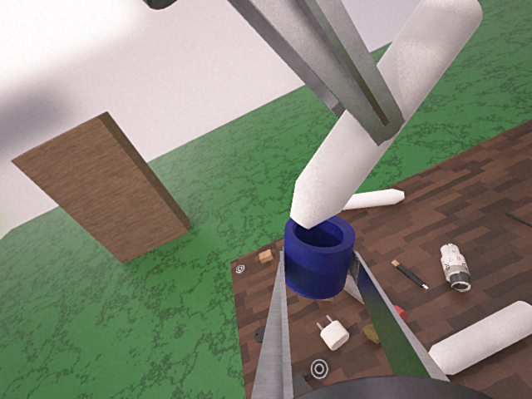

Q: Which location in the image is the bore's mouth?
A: (319, 229)

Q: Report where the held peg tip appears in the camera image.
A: (299, 222)

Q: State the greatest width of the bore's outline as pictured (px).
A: 49

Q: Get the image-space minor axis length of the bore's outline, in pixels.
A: 28

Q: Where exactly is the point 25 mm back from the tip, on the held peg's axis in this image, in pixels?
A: (323, 188)

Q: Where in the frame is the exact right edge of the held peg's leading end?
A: (308, 228)

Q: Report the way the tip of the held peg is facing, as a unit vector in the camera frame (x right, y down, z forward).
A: [-0.56, 0.81, 0.16]

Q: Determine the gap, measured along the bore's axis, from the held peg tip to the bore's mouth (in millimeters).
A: 12.5

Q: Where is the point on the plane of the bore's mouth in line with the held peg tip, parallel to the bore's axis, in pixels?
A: (298, 238)

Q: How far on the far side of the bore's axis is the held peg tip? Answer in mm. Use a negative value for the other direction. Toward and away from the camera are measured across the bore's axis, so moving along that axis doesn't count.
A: -12.1

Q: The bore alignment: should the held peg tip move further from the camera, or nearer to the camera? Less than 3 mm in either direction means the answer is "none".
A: Further

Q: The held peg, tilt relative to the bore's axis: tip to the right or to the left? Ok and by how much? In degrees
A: 29° left

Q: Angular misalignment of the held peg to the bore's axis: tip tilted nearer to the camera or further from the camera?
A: Nearer
